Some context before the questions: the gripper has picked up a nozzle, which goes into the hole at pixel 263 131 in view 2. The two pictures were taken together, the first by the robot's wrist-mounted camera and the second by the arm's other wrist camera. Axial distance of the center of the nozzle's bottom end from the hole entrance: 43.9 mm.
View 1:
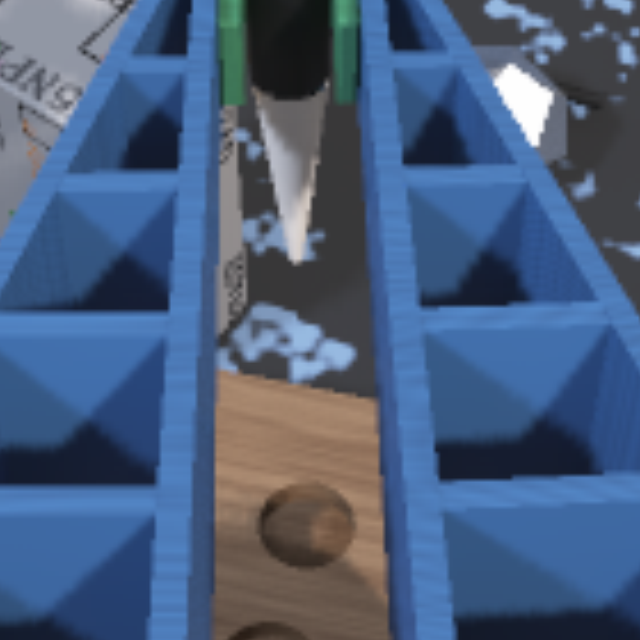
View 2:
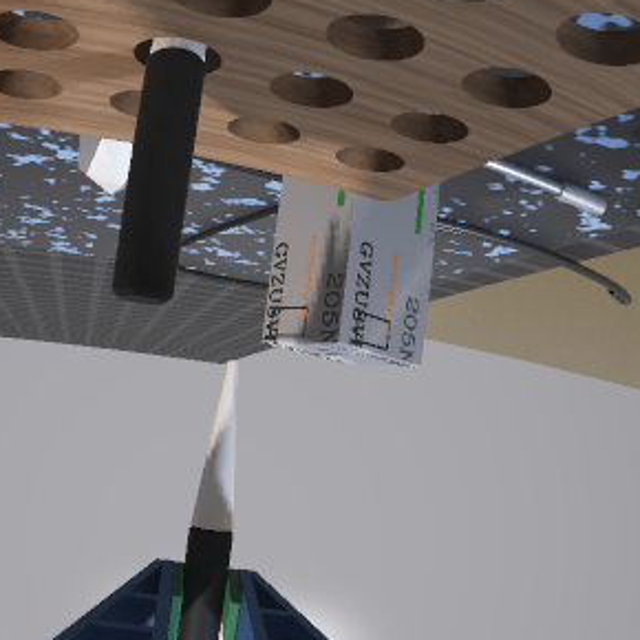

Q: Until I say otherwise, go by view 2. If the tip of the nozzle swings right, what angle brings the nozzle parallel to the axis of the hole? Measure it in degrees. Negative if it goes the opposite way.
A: 0

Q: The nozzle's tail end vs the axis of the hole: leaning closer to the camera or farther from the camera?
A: farther
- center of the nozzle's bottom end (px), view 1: [295, 257]
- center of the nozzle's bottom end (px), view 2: [233, 361]
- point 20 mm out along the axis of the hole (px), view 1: [305, 461]

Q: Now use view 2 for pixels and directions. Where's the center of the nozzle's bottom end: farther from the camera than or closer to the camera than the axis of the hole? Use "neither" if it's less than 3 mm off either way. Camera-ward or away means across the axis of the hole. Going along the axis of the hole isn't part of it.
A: farther

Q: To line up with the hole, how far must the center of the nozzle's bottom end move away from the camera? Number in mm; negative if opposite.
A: -16.9
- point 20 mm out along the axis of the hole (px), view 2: [251, 228]
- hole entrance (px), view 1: [306, 524]
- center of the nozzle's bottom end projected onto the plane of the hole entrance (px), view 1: [299, 422]
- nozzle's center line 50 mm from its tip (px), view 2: [202, 598]
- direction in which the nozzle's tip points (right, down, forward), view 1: [0.00, 0.71, 0.71]
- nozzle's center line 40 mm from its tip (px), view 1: [289, 37]
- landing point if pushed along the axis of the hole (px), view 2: [259, 159]

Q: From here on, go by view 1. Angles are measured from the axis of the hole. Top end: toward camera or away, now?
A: away

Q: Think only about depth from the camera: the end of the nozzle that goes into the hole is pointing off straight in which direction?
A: Toward the camera
